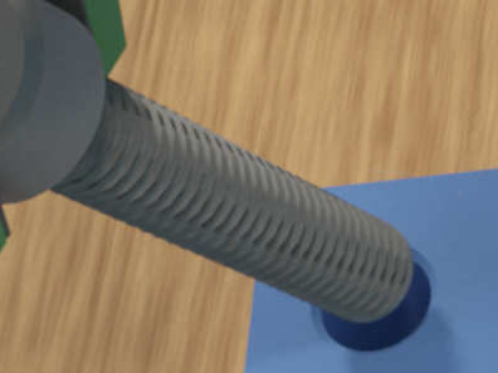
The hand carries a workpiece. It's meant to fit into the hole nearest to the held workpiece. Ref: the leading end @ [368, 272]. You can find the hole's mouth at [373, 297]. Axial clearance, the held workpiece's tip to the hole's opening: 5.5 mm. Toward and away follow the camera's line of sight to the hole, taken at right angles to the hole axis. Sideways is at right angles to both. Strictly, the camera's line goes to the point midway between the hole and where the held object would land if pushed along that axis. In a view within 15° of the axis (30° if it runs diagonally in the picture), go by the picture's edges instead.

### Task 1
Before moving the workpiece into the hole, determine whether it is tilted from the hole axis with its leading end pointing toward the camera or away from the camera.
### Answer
Away

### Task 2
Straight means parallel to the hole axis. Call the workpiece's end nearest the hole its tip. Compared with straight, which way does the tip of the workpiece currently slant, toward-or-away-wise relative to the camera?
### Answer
Away from the camera
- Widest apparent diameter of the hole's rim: 116 px
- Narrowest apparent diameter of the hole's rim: 92 px

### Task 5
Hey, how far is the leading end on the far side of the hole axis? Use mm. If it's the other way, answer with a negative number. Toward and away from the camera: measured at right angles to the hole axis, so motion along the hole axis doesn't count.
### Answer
1

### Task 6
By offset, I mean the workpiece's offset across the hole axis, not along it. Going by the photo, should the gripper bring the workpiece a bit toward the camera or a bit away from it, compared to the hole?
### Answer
A bit toward the camera, 1 mm.

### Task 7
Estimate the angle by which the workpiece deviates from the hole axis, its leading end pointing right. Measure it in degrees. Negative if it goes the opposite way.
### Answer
17.7
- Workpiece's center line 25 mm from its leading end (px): [300, 239]
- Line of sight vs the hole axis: 36.6 degrees
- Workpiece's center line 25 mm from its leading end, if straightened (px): [326, 198]
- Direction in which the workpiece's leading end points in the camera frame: [0.41, 0.24, 0.88]
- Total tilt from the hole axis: 20.2 degrees
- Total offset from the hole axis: 2 mm
